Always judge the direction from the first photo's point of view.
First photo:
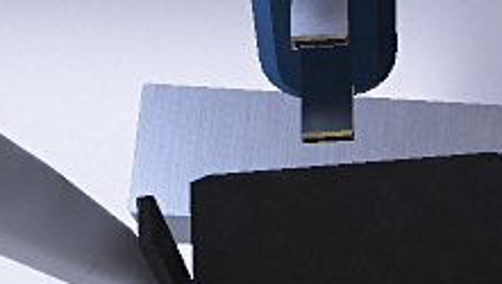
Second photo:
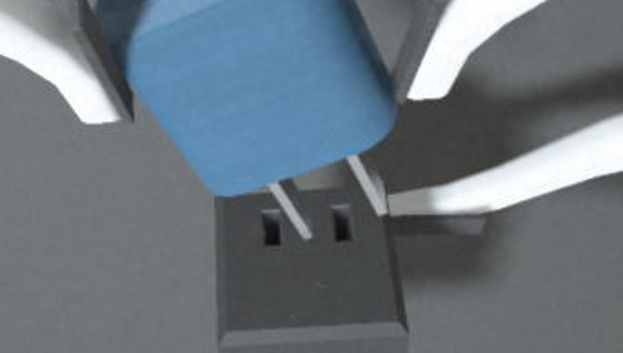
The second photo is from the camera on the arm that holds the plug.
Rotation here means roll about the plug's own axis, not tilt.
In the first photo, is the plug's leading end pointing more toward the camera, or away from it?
Toward
